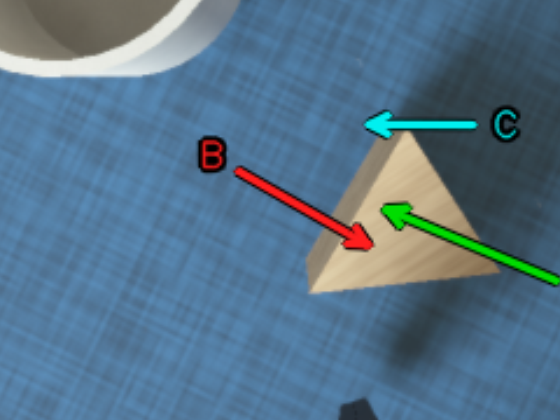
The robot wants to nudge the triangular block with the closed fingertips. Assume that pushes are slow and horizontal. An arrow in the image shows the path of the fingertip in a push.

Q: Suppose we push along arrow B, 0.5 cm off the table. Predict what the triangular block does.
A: It slides, and turns counterclockwise by about 45° (seen from above).

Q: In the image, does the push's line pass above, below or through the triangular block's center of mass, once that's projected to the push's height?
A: Below it

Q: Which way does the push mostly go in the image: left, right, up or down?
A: right

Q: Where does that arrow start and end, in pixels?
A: From (238, 171) to (367, 244)
